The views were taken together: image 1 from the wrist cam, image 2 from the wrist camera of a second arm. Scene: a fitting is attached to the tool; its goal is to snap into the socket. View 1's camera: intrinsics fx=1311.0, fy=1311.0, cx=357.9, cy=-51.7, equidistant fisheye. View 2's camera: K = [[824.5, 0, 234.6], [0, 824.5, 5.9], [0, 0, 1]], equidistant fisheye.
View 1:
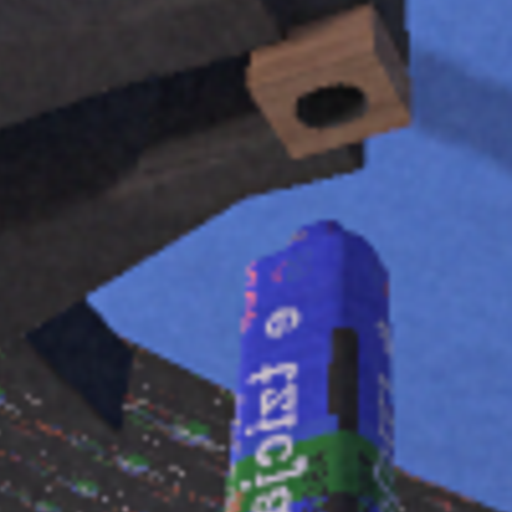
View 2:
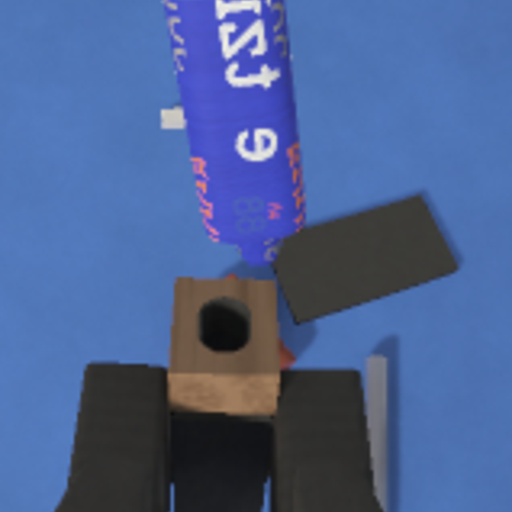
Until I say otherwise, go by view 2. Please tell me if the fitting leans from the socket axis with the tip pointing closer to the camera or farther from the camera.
closer

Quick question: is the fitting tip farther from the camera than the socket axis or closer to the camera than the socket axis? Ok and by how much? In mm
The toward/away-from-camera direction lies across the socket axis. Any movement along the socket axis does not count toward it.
2.3 mm closer

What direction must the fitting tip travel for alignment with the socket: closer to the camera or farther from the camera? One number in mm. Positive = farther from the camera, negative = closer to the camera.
2.3

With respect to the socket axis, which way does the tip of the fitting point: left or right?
right

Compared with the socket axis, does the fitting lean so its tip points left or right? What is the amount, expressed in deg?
9° right

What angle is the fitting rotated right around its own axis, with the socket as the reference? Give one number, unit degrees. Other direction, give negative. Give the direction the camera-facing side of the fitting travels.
3
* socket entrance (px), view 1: (331, 106)
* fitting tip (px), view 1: (319, 234)
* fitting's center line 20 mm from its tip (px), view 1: (315, 374)
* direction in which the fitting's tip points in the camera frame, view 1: [0.00, -0.46, 0.89]
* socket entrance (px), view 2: (224, 324)
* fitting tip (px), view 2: (260, 248)
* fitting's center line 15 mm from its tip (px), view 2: (242, 123)
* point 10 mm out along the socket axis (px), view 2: (227, 264)
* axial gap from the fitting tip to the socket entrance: 15.0 mm
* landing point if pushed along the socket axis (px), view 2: (252, 341)
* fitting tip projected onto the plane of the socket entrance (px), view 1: (321, 131)

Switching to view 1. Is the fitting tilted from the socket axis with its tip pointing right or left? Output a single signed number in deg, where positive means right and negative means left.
0
